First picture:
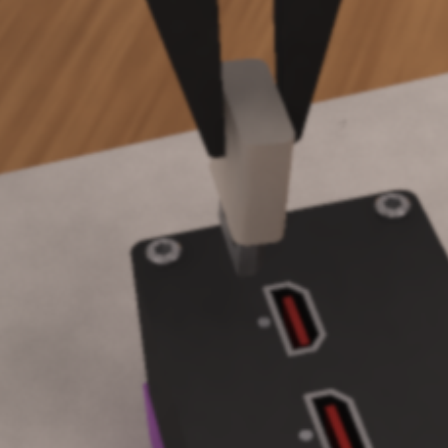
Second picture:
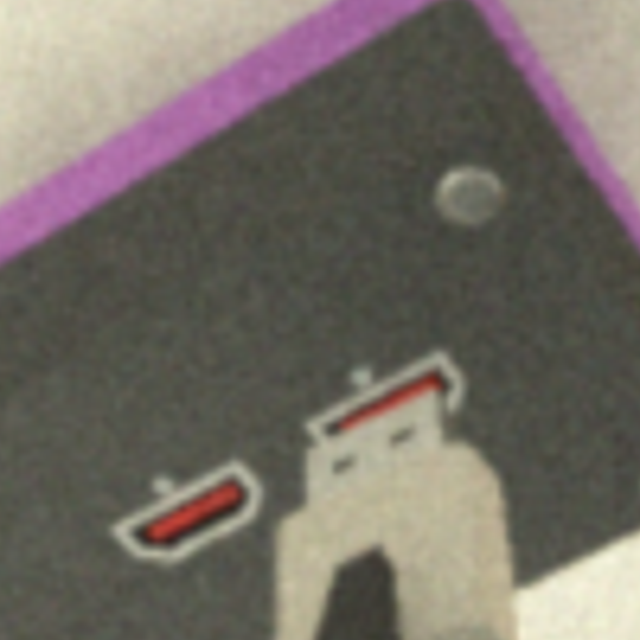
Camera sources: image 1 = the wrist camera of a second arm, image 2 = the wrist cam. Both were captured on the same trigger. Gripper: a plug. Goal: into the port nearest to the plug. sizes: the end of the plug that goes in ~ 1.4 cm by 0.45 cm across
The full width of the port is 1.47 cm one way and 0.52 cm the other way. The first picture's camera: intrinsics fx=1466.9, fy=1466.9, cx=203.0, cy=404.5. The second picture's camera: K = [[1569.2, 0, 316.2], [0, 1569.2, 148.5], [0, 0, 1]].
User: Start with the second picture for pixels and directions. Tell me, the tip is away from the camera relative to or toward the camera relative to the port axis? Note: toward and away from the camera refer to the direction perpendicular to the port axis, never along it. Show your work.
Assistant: The second picture: tip at x=383, y=433, port at x=390, y=411
The first picture: tip at x=241, y=245, port at x=296, y=316
Let g be the gap along the axis, d the offset away from the second picture's camera, and s the offset to the right in the second picture
s ≈ -0.8 mm
In the second picture it looks 1.9 mm out along the axis: 0.6 g + 0.8 d = 1.9
In the first picture it looks 11.4 mm out along the axis: 0.71 g - 0.19 d + 0.68 s = 11.4
Solving: g = 14.5 mm, d = -8.5 mm
Final answer: Toward
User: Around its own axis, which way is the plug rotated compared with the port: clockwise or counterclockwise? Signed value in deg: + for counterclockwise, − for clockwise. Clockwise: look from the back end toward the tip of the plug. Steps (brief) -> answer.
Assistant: Across its tip, its midline runs from x=320, y=463 to x=448, y=402
Matched to the port, that would run from x=320, y=463 to x=447, y=401
So it's rolled about 1° clockwise
Final answer: -1
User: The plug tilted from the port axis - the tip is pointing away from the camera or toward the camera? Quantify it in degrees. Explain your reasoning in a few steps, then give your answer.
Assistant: If it were straight, the plug would be seen about 38° from end-on
It's seen about 44° from end-on
Its back end leans 44 - 38 = 6° away from the camera, so its tip points toward the camera
Final answer: 6° toward
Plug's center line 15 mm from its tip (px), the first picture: x=248, y=172
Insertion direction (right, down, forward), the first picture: [0.06, 0.67, 0.74]
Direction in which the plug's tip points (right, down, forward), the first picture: [-0.05, 0.65, 0.76]
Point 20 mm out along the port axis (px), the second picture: x=397, y=543
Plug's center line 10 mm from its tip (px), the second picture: x=388, y=513
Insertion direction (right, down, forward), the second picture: [0.01, -0.46, 0.89]
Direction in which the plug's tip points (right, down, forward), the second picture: [-0.01, -0.55, 0.83]
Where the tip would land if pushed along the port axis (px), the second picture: x=379, y=344
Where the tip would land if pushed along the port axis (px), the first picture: x=245, y=311
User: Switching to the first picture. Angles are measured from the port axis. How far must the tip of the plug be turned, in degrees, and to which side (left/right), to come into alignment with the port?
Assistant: 6 degrees, right
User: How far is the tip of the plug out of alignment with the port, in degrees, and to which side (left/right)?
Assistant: 6 degrees, left
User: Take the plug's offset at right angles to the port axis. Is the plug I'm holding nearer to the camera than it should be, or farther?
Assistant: It's farther than it should be.
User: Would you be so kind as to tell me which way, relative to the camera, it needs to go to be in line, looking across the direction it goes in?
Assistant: Toward the camera
